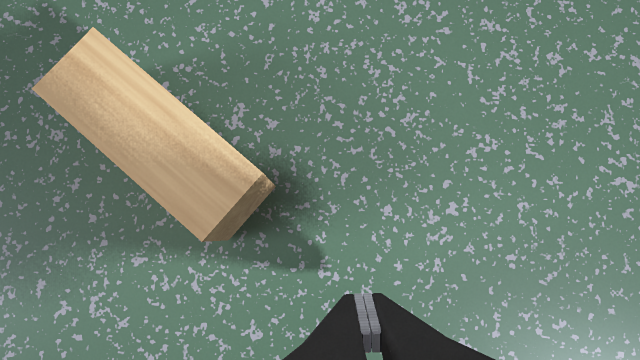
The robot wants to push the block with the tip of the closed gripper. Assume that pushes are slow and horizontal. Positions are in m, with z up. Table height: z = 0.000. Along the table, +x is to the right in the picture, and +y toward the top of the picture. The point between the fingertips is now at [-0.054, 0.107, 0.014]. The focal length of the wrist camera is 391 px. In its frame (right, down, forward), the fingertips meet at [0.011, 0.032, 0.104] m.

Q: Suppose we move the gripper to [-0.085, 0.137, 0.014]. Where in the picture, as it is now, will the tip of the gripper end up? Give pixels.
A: [247, 190]

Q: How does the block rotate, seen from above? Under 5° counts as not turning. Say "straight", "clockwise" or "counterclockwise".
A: straight
